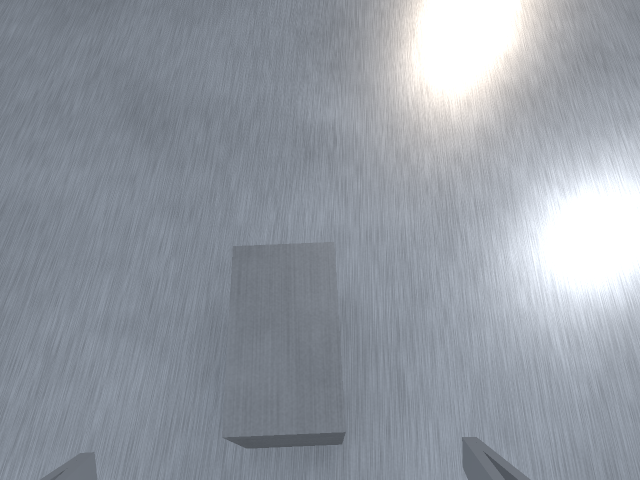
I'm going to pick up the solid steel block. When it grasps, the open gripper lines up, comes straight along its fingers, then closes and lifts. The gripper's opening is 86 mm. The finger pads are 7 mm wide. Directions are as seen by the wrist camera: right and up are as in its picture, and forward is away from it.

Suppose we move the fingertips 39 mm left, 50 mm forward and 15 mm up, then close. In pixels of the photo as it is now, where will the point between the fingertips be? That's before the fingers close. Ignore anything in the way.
[178, 347]

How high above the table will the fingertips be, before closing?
24 mm

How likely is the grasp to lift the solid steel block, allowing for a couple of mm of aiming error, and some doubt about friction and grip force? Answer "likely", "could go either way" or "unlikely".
unlikely

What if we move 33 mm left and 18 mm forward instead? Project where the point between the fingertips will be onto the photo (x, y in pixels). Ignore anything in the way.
[165, 428]
